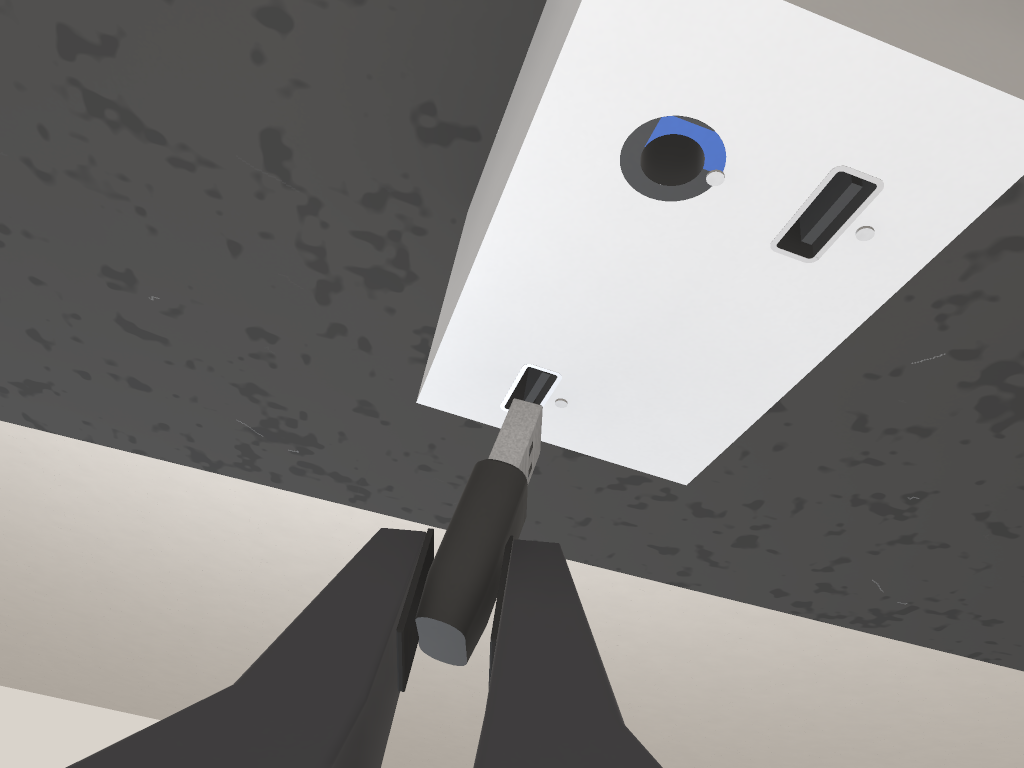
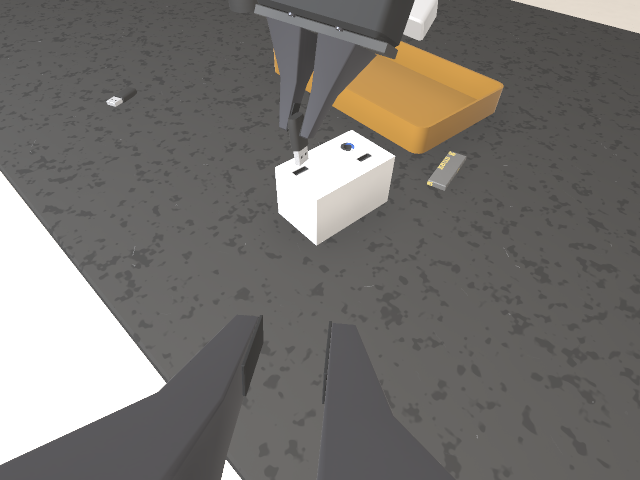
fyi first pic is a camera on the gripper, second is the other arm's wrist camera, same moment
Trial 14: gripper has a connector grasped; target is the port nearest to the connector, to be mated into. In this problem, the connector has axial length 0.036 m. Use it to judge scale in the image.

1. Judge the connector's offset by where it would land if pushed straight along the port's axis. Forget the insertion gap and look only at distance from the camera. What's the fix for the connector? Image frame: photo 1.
Move it away from the camera.
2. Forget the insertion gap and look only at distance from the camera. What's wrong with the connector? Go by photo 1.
Too close to the camera.
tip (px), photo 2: (302, 161)
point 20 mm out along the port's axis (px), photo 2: (300, 148)
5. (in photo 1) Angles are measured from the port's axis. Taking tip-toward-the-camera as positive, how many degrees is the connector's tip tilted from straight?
-2.6 degrees
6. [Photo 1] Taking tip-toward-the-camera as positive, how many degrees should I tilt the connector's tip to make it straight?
2.6 degrees
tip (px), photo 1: (527, 425)
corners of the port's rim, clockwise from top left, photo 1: (527, 365), (558, 375), (532, 416), (503, 407)
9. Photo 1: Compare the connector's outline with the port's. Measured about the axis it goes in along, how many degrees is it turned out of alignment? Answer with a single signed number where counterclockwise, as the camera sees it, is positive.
+18.2 degrees
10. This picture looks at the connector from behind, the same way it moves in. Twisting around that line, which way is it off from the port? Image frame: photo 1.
Counterclockwise.
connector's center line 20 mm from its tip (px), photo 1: (483, 537)
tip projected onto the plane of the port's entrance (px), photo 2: (302, 169)
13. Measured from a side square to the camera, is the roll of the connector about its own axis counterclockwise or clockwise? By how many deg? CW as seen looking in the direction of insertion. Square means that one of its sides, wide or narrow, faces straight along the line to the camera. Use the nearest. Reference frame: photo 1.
counterclockwise, 11.6°
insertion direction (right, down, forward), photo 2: [0.00, 0.68, 0.74]
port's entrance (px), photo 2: (300, 170)
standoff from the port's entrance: 0.73 cm
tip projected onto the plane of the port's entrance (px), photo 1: (534, 386)
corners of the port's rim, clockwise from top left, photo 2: (292, 172), (304, 166), (308, 169), (296, 175)
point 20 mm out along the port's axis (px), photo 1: (510, 504)
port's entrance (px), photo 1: (530, 392)
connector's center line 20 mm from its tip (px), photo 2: (298, 136)
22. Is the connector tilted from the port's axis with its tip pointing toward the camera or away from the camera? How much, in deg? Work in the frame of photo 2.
toward, 8.2°
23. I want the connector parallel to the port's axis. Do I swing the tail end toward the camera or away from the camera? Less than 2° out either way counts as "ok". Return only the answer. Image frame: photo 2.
toward
